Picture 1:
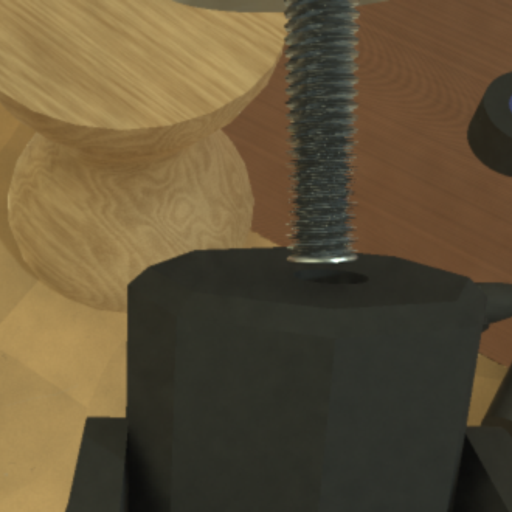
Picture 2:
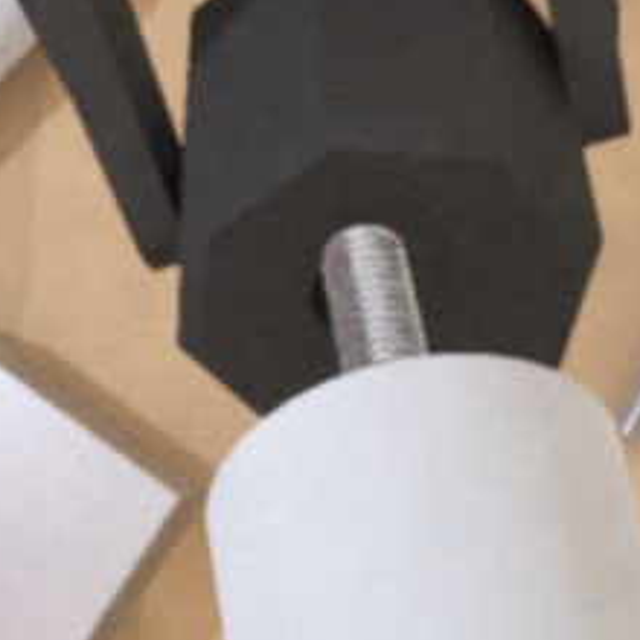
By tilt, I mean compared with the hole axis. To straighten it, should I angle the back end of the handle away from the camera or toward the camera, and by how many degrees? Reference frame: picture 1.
Toward the camera, 5 degrees
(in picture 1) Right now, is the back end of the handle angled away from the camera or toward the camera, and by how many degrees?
Away from the camera, 5 degrees
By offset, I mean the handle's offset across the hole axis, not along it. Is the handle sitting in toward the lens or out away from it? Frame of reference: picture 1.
in
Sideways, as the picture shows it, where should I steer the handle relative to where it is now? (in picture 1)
Further right
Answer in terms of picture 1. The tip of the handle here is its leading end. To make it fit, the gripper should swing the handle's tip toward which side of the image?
Left
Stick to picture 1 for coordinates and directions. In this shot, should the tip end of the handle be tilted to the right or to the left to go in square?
It should be tilted to the left.
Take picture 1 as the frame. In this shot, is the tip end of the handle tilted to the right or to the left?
It's tilted to the right.
